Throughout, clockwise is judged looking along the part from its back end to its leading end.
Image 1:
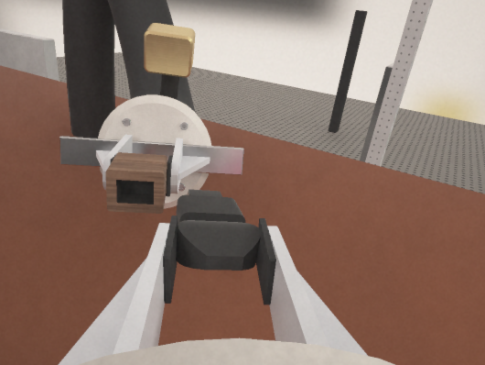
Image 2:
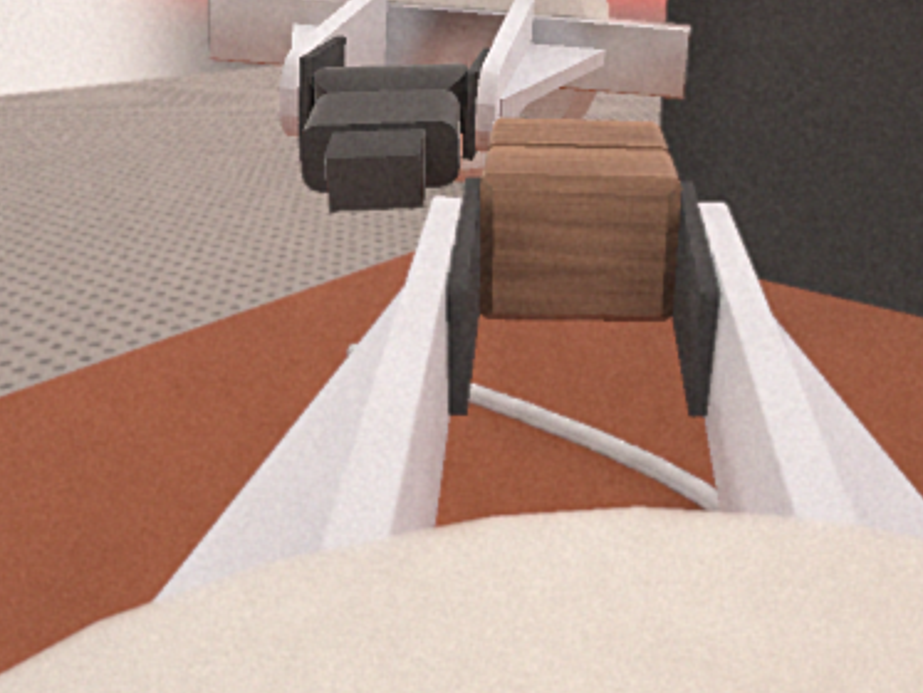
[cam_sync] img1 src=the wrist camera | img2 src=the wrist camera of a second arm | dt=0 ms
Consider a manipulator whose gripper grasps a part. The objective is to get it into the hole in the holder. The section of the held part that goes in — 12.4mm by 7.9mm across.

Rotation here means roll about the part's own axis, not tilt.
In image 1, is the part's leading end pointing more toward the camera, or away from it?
Away
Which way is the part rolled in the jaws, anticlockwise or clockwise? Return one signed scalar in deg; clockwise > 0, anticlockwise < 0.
4.5
